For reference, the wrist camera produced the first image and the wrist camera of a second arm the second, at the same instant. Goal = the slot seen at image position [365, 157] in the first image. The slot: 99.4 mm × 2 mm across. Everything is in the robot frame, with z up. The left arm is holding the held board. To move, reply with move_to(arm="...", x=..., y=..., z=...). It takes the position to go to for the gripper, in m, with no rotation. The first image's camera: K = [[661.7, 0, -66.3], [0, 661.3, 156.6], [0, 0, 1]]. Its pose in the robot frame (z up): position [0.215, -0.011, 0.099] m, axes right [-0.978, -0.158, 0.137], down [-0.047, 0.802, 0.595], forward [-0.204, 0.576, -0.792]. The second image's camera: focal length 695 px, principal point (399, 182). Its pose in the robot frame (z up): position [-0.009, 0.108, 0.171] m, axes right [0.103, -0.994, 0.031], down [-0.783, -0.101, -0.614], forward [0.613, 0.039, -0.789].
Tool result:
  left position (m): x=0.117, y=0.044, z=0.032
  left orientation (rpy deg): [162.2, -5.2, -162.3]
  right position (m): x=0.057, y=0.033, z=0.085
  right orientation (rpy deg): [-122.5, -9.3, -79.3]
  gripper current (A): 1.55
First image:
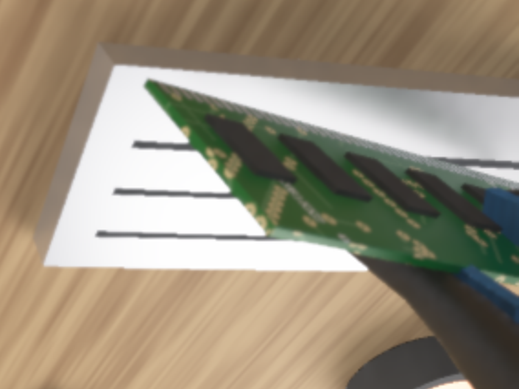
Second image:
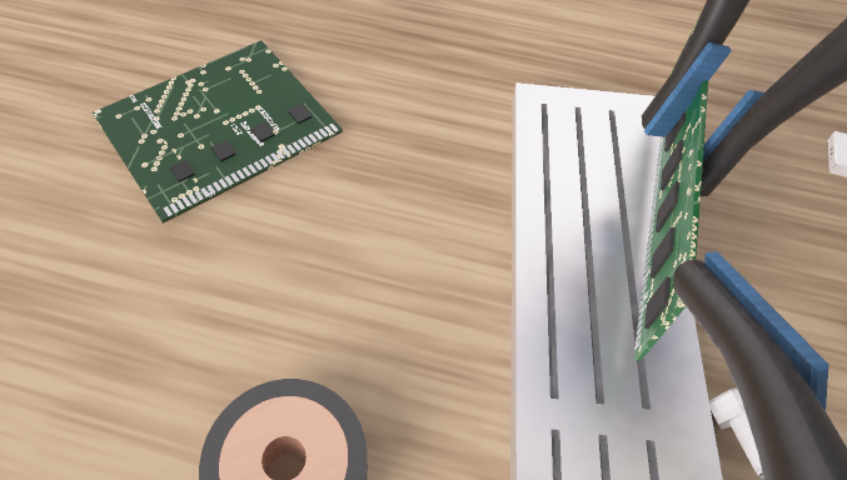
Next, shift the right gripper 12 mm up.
move_to(arm="right", x=0.057, y=0.033, z=0.097)
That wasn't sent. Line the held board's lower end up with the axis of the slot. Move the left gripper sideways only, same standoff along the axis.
move_to(arm="left", x=0.108, y=0.051, z=0.032)
